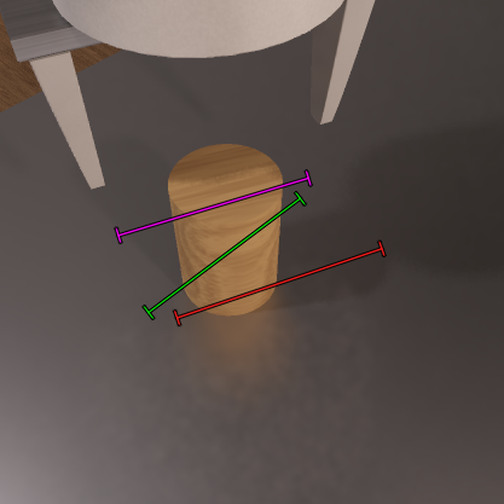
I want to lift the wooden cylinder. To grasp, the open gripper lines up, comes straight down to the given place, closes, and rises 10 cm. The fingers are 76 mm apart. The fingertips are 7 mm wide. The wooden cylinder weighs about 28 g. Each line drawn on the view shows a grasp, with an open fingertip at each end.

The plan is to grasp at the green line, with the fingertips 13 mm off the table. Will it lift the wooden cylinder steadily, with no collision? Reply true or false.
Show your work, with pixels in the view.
Open fingertips: [148, 312] and [300, 198]
Way in: clear.
The fingers overlap it by 34 mm from their tips.
Width at the pads: 35 mm
Once gripped, the pads press on it head-on.
Weight: about 28 g
Center of mass: [227, 234], 1 mm horizontally from the middle of where it's gripped
The pads can hold that.
Answer: true
